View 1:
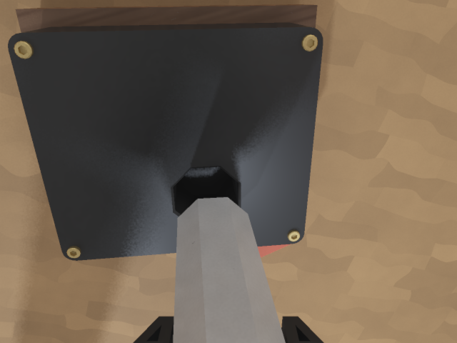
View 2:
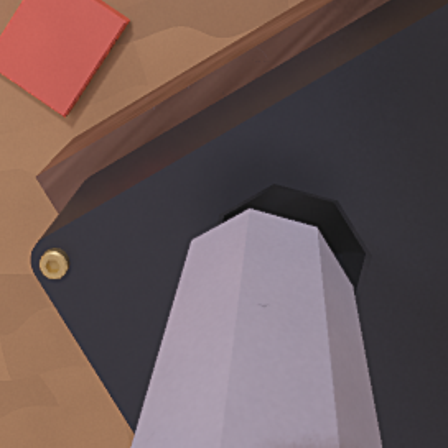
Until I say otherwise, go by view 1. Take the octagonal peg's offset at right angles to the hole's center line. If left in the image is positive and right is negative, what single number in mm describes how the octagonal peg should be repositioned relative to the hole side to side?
+1.3 mm
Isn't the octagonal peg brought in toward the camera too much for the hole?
No
